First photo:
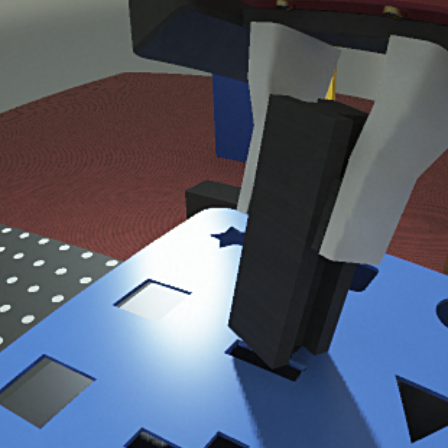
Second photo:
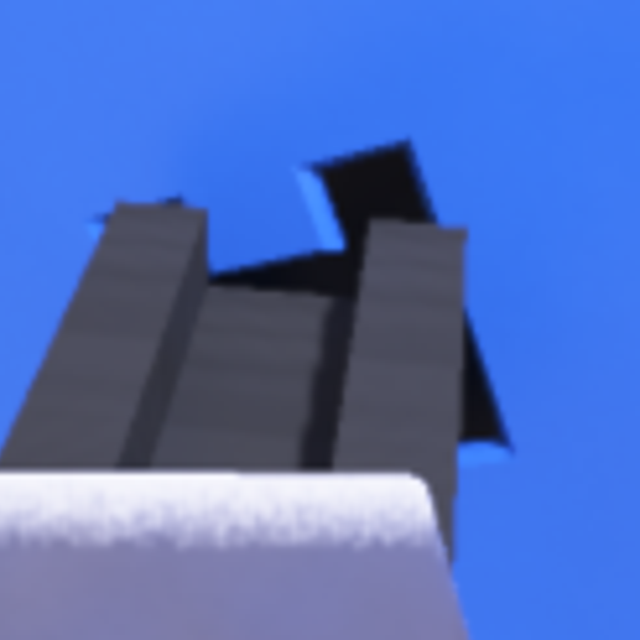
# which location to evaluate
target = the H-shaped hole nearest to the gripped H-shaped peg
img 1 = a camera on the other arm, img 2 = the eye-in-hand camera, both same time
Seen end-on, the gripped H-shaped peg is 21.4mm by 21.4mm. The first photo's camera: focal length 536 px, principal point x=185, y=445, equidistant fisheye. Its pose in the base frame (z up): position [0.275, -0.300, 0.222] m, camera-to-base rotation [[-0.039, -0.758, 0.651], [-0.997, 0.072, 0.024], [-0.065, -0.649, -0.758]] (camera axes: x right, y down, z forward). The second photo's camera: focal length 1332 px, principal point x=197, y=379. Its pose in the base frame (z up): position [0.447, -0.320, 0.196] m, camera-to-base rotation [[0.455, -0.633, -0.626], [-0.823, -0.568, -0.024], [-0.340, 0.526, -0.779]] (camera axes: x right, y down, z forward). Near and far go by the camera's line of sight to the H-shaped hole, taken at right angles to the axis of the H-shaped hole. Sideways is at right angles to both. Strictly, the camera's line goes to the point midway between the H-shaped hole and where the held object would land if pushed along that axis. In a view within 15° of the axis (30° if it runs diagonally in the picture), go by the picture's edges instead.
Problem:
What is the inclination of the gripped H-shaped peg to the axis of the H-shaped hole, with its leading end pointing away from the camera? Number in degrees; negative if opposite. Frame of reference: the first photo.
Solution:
-4
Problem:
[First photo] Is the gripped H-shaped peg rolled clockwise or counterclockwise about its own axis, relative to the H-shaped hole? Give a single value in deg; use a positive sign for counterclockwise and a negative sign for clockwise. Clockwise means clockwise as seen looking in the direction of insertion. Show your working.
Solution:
Across its leading end, its midline runs from x=256, y=319 to x=301, y=359
Matched to the H-shaped hole, that would run from x=246, y=323 to x=310, y=354
So it's rolled about 23° clockwise
Answer: -23
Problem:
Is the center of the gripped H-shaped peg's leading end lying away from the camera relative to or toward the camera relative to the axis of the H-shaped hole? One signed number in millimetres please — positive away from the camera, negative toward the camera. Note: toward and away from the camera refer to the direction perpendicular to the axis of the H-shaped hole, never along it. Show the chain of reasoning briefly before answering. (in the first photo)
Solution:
The first photo: leading end at x=278, y=338, H-shaped hole at x=278, y=345
The second photo: leading end at x=284, y=356, H-shaped hole at x=298, y=338
Let g be the gap along the axis, d the offset away from the first photo's camera, and s the offset to the right in the first photo
s ≈ -0.2 mm
In the first photo it looks 1.9 mm out along the axis: 0.78 g + 0.62 d = 1.9
In the second photo it looks 1.5 mm out along the axis: 0.57 g - 0.78 d + 0.26 s = 1.5
Solving: g = 2.5 mm, d = -0.1 mm
Answer: -0.1
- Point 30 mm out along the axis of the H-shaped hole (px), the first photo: x=283, y=255
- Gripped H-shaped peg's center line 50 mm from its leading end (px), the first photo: x=318, y=176
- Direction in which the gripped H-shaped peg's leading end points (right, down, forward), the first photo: [-0.10, 0.68, 0.73]
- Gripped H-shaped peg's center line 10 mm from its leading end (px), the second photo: x=262, y=454
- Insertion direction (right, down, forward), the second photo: [0.34, -0.53, 0.78]
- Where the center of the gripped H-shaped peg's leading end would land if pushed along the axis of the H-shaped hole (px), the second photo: x=295, y=337
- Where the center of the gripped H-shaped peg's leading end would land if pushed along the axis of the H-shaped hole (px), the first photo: x=277, y=345
